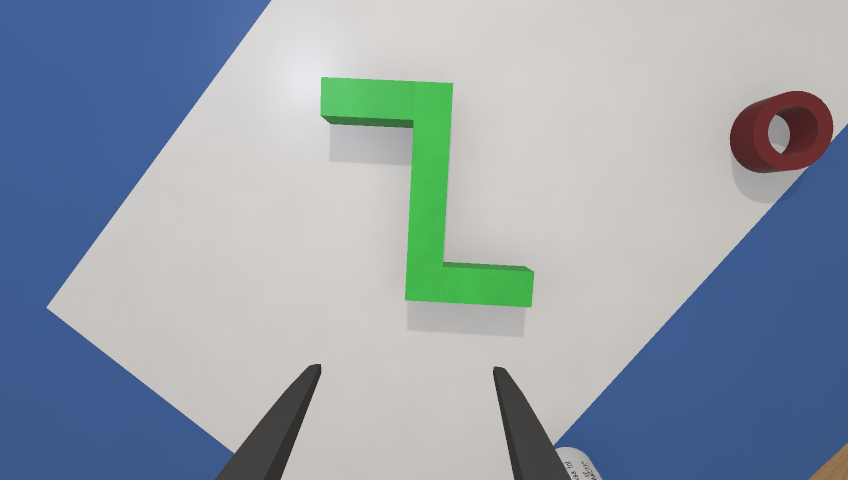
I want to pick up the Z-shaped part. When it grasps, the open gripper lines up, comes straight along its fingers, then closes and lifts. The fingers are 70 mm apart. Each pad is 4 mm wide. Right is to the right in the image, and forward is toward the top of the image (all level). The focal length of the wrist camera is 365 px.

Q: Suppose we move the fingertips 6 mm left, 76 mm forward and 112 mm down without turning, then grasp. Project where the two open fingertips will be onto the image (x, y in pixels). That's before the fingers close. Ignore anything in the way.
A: (359, 193) and (459, 193)

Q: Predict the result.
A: It's held firmly, and lifts cleanly.

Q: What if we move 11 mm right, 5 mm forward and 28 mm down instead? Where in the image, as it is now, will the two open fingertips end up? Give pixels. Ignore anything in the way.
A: (361, 333) and (507, 335)

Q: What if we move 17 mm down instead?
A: (332, 351) and (487, 354)

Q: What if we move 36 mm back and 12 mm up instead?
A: (314, 471) and (496, 475)

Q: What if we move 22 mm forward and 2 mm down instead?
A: (321, 312) and (493, 314)

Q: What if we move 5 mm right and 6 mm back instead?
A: (333, 382) and (504, 385)

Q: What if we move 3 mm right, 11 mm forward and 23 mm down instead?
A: (341, 323) and (492, 325)

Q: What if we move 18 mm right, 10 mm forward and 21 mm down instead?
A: (372, 328) and (524, 330)

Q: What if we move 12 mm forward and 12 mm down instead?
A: (329, 328) and (489, 330)
